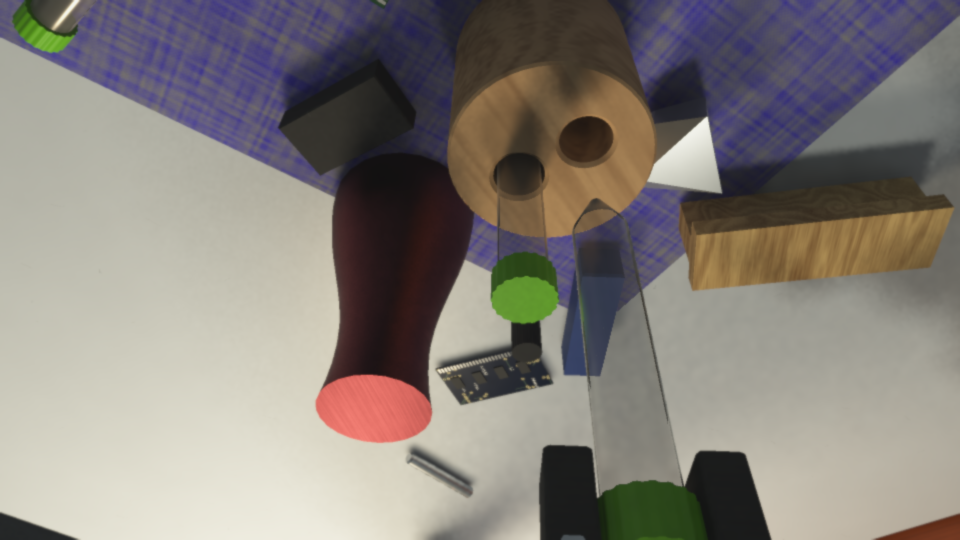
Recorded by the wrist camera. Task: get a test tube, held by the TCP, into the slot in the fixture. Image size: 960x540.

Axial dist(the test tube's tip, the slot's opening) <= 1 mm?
No

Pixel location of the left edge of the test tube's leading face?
(589, 204)

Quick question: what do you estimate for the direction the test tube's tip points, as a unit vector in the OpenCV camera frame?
[0.04, -0.64, 0.77]

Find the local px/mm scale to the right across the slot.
3.2

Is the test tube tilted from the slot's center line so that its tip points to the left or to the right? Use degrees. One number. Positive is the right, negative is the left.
1

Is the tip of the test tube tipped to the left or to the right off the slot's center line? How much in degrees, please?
1 degree right

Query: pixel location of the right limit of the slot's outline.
(613, 136)

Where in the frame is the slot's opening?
(586, 142)

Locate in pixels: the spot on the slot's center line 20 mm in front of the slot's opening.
(593, 179)

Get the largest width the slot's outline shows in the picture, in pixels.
55

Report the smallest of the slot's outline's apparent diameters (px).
45

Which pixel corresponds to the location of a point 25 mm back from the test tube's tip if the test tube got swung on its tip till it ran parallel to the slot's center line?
(606, 265)

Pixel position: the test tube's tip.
(595, 203)

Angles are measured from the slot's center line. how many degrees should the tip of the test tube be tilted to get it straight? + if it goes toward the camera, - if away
+4°

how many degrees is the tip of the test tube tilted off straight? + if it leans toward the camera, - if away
-4°

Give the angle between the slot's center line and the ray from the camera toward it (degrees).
34

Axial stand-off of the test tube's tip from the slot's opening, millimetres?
35.6 mm

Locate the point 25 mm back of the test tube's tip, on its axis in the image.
(604, 260)

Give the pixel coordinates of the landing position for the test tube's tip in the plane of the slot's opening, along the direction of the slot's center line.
(583, 133)

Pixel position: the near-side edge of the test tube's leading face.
(594, 198)

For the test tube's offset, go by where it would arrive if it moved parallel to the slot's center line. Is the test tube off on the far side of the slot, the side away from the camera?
No

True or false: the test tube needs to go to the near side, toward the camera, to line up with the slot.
False

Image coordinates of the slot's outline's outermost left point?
(559, 147)
